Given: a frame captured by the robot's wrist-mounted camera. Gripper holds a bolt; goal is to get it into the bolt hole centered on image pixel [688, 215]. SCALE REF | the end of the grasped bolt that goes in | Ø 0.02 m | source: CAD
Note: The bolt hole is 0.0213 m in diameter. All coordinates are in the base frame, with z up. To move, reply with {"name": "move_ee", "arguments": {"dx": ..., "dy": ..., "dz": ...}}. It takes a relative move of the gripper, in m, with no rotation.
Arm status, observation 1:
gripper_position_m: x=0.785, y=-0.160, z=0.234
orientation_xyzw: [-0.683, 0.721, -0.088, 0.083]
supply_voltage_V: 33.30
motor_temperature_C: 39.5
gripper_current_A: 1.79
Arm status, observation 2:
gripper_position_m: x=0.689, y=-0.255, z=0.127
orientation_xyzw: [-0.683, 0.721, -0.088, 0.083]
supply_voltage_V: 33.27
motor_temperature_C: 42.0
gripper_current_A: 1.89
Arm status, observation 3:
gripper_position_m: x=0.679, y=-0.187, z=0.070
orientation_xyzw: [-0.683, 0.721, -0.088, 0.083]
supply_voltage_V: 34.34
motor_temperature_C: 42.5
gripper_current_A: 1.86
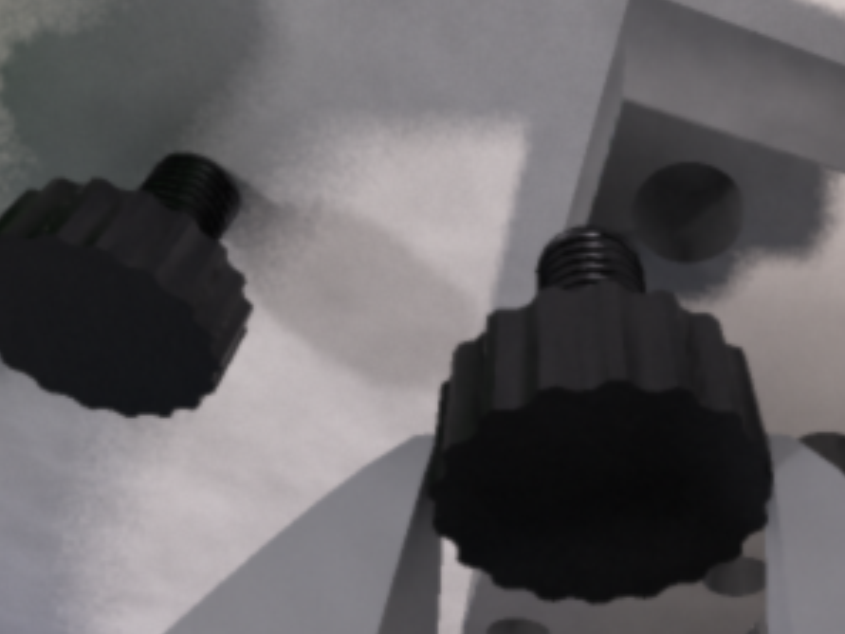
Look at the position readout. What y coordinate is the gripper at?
-0.187

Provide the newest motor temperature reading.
42.5 C

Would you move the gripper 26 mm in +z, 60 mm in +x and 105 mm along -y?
{"name": "move_ee", "arguments": {"dx": 0.060, "dy": -0.105, "dz": 0.026}}
